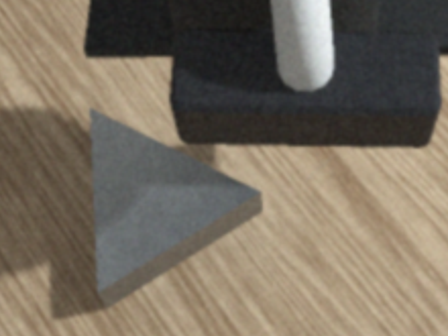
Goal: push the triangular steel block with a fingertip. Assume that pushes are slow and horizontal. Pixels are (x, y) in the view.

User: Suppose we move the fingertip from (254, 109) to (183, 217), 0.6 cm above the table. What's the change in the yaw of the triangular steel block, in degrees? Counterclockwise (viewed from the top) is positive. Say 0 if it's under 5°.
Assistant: -30
